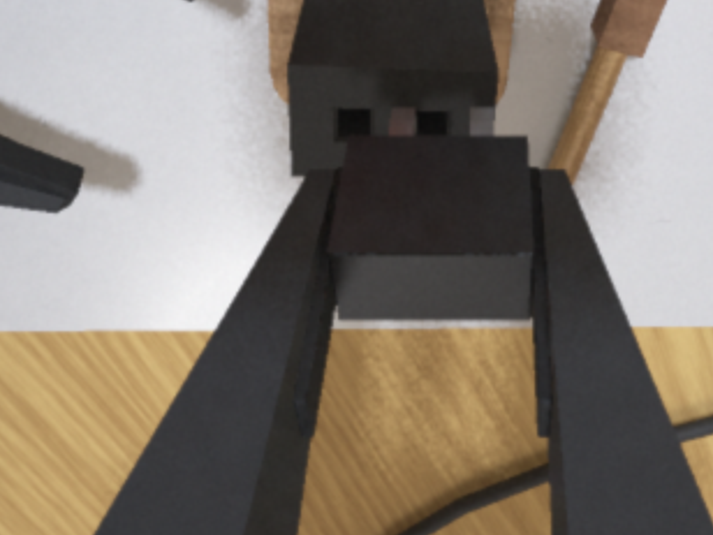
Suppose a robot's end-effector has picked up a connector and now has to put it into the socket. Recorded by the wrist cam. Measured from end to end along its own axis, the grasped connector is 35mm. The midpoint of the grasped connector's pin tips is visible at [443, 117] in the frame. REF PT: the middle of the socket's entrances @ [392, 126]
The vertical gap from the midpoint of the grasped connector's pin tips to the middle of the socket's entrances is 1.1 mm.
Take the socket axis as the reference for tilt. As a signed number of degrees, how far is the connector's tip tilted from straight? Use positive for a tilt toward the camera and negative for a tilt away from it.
+9.9°

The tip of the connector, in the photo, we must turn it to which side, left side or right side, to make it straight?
left

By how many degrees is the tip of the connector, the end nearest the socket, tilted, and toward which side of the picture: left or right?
4.8° to the right

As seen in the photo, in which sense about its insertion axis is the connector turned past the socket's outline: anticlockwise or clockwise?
anticlockwise

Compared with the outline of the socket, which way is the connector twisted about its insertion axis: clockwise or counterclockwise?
It's twisted counterclockwise.

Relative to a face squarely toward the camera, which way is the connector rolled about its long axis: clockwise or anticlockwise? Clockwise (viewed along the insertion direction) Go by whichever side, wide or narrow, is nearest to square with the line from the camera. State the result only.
anticlockwise

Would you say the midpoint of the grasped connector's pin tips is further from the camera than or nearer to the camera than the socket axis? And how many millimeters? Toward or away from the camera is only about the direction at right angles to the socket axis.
1.9 mm nearer

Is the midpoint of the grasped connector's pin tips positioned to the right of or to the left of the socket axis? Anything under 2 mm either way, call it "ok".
right

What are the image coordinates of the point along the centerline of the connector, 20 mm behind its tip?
[437, 208]

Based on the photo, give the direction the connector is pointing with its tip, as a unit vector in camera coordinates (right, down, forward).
[0.00, -0.65, 0.76]

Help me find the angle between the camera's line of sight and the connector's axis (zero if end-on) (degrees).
38.8

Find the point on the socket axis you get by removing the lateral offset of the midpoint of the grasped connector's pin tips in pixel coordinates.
[392, 129]
